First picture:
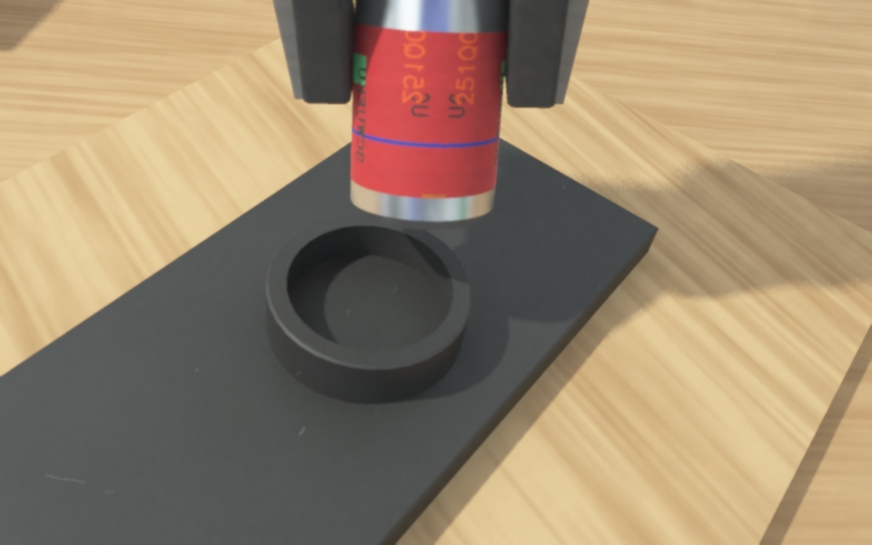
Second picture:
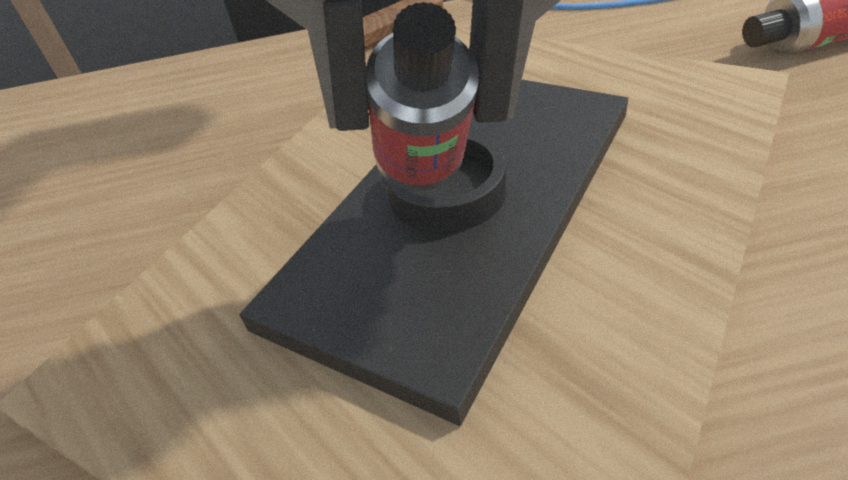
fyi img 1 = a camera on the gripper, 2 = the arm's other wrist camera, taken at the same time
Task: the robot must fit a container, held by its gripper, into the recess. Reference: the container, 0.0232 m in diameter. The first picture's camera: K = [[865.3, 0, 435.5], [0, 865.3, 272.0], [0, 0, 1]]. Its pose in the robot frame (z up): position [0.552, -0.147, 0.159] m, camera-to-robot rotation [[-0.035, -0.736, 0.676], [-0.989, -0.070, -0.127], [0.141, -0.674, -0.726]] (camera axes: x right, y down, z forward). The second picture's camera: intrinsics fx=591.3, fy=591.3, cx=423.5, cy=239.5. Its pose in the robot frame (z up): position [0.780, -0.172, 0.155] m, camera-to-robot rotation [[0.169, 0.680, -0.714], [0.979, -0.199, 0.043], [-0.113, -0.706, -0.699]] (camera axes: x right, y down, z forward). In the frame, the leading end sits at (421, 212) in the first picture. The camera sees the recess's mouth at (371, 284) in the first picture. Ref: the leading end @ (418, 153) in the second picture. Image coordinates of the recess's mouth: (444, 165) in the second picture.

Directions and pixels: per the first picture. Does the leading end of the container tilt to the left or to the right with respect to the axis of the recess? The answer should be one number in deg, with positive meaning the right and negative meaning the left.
6
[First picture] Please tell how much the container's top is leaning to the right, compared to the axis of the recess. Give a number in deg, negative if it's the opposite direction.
-6
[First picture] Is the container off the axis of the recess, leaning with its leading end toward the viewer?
Yes
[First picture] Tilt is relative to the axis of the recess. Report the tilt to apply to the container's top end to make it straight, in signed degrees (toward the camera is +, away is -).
+27°
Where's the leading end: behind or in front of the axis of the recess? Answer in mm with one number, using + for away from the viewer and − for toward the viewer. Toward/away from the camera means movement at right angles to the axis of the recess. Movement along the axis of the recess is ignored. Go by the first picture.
7.5
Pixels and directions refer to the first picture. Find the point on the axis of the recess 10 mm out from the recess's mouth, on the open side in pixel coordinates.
(376, 242)
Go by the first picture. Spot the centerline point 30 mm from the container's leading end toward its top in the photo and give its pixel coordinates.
(431, 21)
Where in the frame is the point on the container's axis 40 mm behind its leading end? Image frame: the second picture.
(423, 57)
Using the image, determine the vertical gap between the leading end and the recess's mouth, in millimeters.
10.9 mm
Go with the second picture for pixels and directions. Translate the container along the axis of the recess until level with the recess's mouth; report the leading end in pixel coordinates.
(423, 185)
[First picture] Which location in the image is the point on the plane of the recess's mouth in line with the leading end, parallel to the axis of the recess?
(413, 257)
